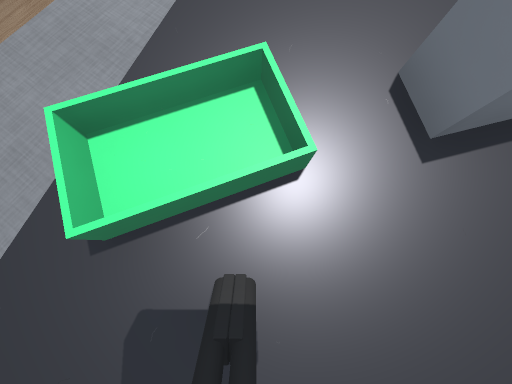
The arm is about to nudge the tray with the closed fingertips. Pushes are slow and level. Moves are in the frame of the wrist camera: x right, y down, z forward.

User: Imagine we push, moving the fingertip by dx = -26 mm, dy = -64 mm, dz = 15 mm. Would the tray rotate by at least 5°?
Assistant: No

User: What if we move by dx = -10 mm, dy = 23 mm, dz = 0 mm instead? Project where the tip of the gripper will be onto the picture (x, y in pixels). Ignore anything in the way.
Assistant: [217, 327]

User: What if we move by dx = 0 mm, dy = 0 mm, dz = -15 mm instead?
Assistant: [232, 299]

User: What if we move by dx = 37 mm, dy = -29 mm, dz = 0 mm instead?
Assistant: [301, 234]

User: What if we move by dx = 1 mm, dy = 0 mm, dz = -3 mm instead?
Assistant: [236, 288]

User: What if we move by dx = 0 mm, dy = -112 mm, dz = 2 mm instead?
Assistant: [235, 87]

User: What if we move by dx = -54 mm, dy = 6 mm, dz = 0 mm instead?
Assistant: [138, 296]
